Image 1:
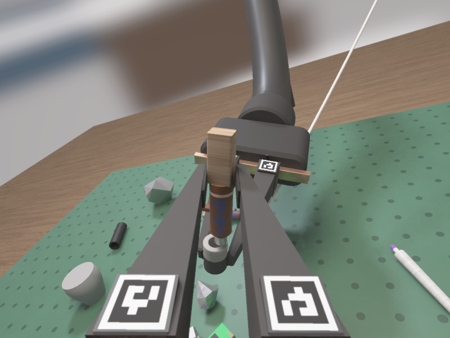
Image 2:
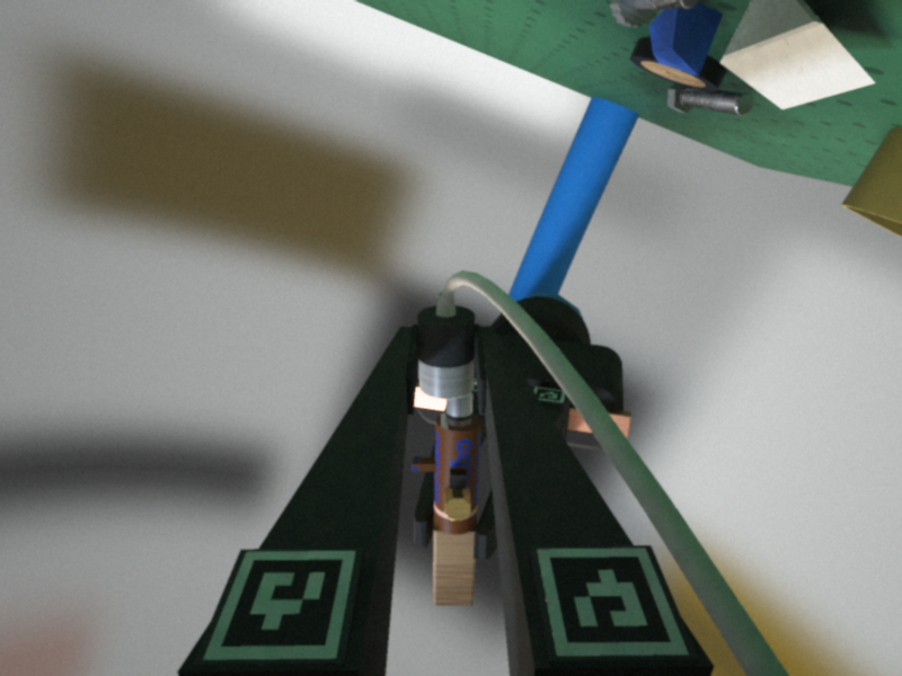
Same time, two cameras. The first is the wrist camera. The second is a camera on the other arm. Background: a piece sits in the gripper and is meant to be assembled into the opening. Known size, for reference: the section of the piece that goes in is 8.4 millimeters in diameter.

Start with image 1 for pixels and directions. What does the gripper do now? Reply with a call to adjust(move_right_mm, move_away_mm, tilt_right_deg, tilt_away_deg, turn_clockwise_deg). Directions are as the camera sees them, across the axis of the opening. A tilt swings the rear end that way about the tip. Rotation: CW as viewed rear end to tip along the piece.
adjust(-3.6, 1.8, 0, -5, 0)
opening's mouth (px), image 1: (215, 241)
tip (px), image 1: (220, 241)
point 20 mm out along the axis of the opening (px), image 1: (215, 220)
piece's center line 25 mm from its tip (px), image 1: (221, 210)
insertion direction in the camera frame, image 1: [-0.02, 0.84, 0.54]
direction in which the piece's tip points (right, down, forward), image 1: [-0.02, 0.89, 0.46]
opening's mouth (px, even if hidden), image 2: (446, 386)
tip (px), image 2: (459, 393)
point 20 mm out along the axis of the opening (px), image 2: (447, 442)
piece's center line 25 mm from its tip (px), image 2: (457, 464)
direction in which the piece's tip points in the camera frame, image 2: [0.03, -0.96, -0.30]
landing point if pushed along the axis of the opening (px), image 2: (459, 385)
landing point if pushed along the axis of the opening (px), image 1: (220, 244)
